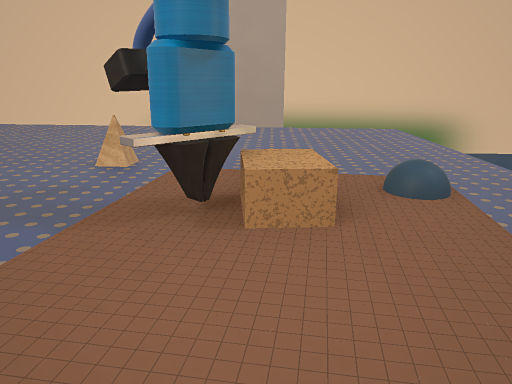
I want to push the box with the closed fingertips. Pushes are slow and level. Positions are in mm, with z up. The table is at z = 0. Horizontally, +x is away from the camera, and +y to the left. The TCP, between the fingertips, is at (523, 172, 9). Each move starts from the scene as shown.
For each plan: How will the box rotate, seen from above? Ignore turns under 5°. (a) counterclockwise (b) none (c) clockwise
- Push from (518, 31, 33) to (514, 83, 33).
c
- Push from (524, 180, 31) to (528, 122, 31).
b
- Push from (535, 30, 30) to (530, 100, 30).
b
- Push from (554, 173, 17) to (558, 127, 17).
c
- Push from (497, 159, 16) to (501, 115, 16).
a
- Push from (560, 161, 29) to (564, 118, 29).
c
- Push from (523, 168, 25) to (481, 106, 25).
a
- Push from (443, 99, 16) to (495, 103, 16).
b
